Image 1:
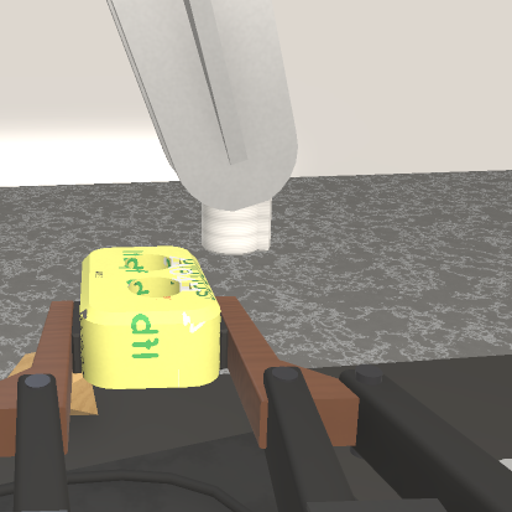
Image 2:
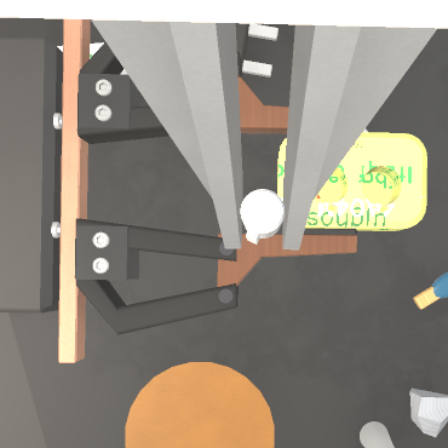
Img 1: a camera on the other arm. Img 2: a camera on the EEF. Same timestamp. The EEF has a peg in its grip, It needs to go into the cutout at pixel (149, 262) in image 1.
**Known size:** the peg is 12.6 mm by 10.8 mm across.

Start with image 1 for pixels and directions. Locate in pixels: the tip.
[230, 247]
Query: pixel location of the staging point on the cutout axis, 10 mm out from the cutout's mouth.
[148, 223]
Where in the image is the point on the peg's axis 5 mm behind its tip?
[230, 221]
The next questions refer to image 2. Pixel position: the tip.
[262, 219]
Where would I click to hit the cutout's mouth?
[381, 185]
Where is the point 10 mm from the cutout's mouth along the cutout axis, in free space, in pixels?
[387, 181]
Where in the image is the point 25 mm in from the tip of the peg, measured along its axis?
[262, 212]
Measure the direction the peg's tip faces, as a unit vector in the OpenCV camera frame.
[-0.03, 0.00, 1.00]
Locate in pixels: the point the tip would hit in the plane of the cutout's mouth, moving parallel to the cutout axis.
[262, 223]
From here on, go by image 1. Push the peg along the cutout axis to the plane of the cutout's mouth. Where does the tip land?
[228, 323]
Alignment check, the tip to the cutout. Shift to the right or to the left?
left
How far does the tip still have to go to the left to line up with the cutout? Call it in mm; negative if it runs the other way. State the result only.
+17
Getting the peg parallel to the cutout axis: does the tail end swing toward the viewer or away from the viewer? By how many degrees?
0°
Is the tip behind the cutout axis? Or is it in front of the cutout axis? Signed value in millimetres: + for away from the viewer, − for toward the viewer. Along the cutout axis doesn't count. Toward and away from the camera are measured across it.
-35
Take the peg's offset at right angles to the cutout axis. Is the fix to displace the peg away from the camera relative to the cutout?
Yes
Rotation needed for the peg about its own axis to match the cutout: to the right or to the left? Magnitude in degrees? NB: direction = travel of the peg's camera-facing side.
right, 23°
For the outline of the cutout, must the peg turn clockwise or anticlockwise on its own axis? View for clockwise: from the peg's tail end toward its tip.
anticlockwise
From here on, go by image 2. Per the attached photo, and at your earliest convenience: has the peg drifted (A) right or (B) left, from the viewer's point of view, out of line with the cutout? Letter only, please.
B
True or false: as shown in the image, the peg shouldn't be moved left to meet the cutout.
True
